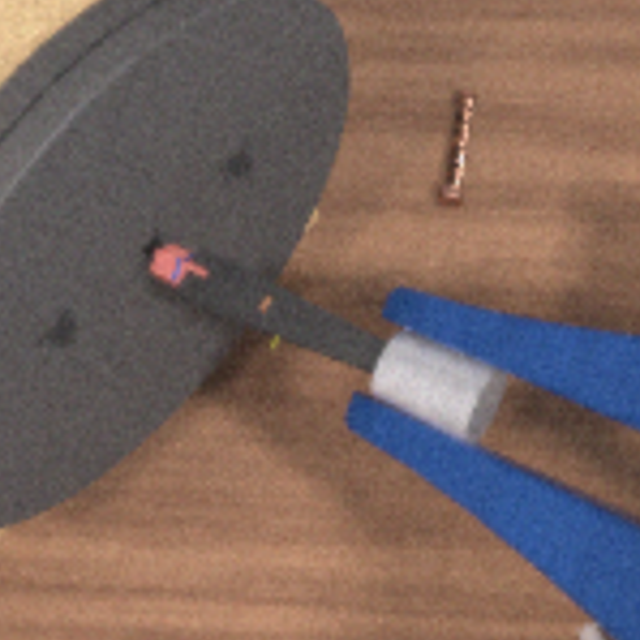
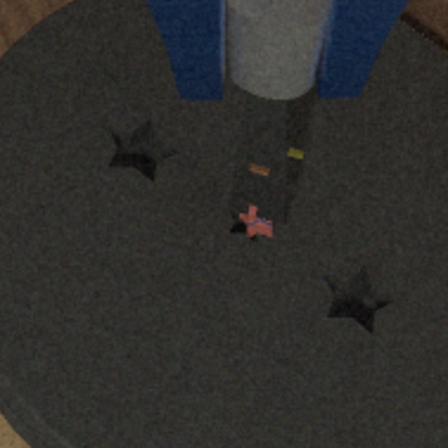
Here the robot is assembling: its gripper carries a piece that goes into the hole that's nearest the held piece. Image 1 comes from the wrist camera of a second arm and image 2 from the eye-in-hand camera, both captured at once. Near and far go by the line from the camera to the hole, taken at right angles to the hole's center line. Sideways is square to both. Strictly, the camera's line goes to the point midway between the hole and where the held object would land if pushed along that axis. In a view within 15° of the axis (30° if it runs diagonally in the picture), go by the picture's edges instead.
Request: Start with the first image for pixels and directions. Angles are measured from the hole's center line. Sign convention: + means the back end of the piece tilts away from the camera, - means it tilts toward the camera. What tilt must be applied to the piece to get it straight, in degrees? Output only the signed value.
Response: +8

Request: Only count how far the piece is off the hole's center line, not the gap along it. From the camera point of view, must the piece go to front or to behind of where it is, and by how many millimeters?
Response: To behind, 2 mm

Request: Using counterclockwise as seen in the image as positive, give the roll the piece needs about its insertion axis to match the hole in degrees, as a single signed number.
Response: -17

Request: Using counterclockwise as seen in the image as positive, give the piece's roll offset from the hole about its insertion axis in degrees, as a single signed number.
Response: 17

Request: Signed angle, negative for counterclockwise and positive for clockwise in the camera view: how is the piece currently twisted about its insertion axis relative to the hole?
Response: -17°

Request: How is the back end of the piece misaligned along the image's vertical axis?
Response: Tilted up

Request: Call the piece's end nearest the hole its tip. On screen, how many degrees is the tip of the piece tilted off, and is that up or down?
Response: 11°, down

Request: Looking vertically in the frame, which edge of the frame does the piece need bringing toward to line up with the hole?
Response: The top edge

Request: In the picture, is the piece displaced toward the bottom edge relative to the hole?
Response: Yes
